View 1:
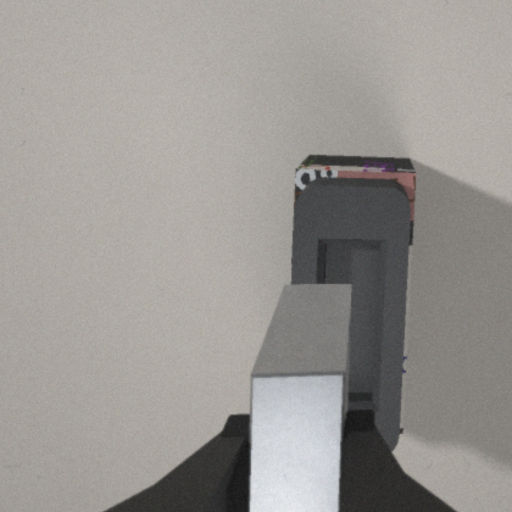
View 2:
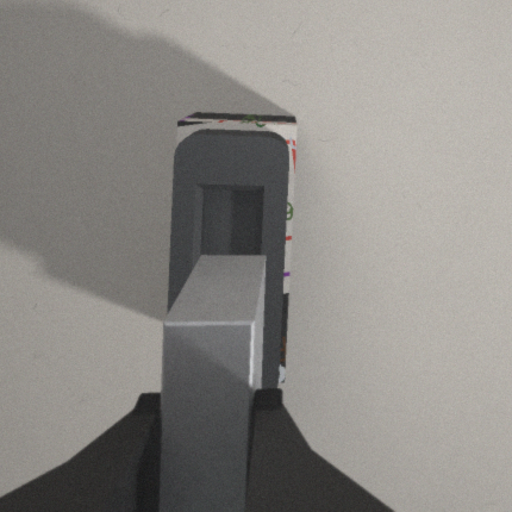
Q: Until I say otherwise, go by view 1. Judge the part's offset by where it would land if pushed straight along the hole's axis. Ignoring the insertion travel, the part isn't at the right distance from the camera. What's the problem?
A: It's too close to the camera.

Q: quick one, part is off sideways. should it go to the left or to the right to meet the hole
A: to the right

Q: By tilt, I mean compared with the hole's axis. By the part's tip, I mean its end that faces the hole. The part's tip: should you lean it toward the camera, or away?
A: away

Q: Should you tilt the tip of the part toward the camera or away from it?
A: away

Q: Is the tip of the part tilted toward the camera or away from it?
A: toward
